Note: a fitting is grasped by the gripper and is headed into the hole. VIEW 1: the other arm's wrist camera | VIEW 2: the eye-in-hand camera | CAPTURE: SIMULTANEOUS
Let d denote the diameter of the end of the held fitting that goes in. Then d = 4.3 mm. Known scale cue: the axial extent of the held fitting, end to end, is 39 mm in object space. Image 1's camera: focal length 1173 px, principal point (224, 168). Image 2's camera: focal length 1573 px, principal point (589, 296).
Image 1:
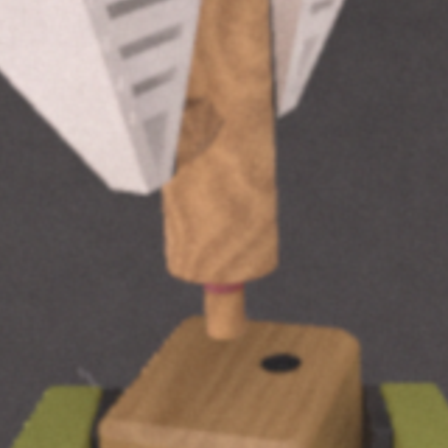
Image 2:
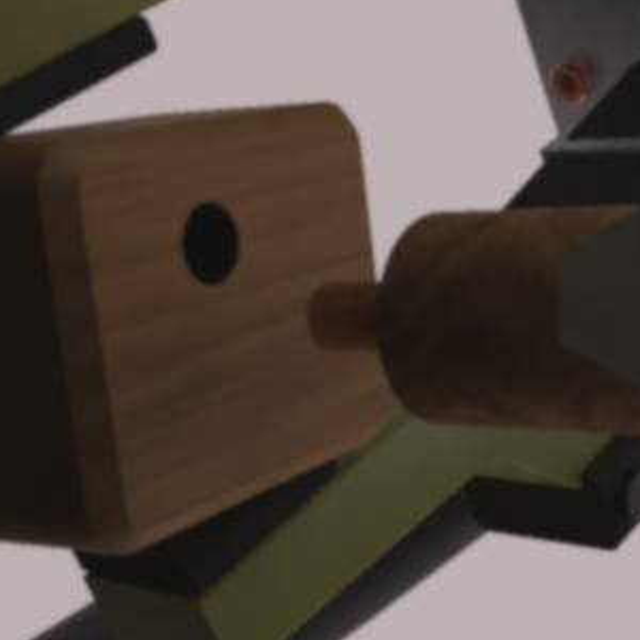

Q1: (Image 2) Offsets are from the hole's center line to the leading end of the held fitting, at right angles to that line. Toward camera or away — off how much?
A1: 4.4 mm away from the camera.
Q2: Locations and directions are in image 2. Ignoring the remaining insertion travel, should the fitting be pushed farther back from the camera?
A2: No.
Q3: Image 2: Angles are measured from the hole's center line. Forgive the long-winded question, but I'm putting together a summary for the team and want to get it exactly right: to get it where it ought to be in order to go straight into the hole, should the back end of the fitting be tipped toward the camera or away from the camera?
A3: Away
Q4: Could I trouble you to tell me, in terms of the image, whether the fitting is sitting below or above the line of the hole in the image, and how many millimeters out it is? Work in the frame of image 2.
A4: Below, 4.4 mm
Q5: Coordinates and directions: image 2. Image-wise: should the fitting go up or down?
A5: Up
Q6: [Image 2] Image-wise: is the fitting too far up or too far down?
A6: Too far down
